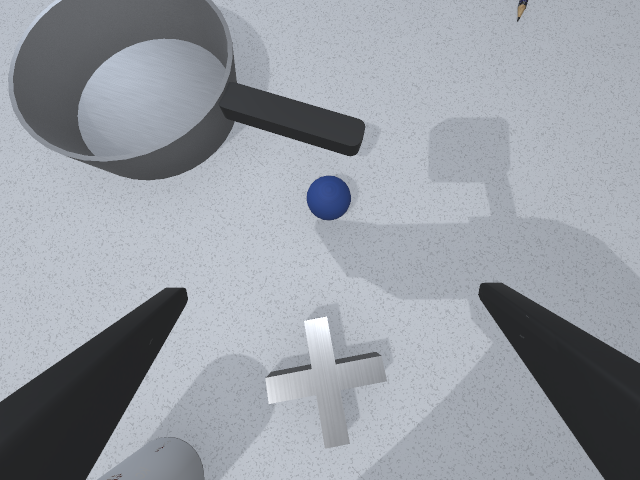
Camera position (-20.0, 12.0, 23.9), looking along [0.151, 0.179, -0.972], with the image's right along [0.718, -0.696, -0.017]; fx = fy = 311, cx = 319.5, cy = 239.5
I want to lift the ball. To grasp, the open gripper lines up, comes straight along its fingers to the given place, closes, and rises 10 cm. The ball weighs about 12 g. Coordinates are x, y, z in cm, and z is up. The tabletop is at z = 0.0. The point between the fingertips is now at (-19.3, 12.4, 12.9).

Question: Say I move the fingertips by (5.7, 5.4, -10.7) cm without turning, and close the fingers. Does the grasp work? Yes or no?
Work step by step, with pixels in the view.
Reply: Open fingertips: (263, 197) and (401, 194)
Their height above the table: 2.2 cm
Way in: clear.
The fingers overlap it by 1.3 cm from their tips.
Width at the pads: 3.1 cm
Once gripped, the pads press on it about 15° from head-on.
Weight: about 12 g
Center of mass: (328, 198)
The pads can hold that.
Answer: Yes

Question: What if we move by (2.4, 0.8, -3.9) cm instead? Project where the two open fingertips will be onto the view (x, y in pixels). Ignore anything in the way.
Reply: (249, 253) and (459, 249)

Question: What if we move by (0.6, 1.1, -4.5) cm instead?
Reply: (222, 276) and (426, 272)

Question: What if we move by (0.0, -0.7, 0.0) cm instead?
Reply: (198, 307) and (494, 303)

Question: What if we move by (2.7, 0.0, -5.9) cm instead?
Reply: (271, 266) and (458, 263)

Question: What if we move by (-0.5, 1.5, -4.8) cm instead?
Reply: (201, 285) and (403, 282)

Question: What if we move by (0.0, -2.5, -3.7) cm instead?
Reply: (256, 338) and (482, 335)

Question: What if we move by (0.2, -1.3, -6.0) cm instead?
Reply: (253, 316) and (446, 314)

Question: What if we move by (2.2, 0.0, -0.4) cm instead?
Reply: (237, 253) and (511, 248)
